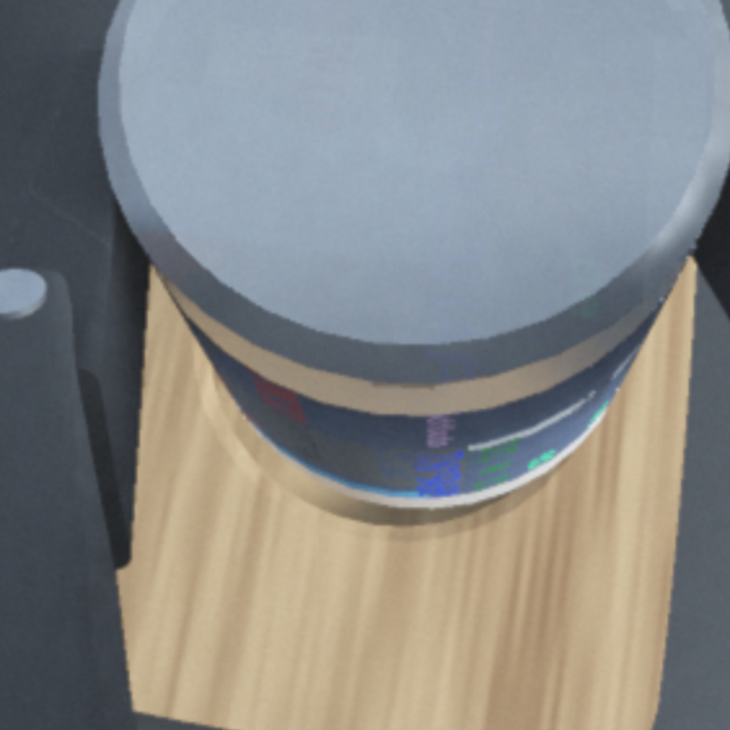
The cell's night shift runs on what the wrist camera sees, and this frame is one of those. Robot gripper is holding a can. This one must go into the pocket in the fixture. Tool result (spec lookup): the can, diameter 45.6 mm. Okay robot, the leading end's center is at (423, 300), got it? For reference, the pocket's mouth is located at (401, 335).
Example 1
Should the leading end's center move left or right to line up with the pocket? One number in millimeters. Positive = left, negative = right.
1.4
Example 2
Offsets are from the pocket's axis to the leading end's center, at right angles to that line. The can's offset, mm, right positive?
1.4 mm
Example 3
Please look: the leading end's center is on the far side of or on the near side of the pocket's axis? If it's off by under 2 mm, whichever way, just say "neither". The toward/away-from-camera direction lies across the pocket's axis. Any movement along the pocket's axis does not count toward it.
near side
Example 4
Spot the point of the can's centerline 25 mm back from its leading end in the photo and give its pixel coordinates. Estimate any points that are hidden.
(421, 211)
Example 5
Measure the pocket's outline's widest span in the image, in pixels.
382
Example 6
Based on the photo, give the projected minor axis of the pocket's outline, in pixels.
363
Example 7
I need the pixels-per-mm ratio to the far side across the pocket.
7.4
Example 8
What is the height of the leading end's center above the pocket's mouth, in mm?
29.0
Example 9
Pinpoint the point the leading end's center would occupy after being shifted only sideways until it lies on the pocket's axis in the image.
(421, 264)
